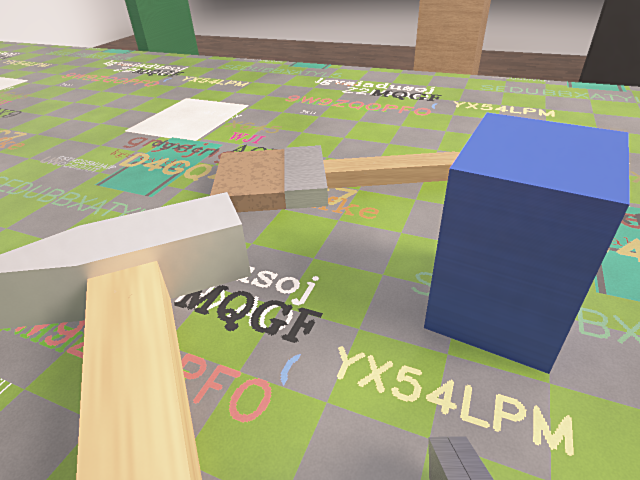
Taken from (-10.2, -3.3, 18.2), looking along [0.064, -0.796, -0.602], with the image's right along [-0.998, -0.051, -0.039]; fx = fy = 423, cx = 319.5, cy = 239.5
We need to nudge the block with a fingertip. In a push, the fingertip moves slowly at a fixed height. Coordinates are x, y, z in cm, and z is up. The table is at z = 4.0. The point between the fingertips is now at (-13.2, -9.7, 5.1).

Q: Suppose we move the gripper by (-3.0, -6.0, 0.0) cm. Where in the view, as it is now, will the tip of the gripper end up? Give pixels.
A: (494, 310)

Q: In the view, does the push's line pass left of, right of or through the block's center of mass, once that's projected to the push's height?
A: Through it

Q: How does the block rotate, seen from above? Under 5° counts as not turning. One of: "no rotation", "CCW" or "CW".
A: no rotation

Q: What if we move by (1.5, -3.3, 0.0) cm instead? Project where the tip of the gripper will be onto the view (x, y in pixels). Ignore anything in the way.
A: (389, 363)

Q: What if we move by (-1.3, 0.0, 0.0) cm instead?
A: (493, 458)

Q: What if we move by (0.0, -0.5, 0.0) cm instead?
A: (444, 440)
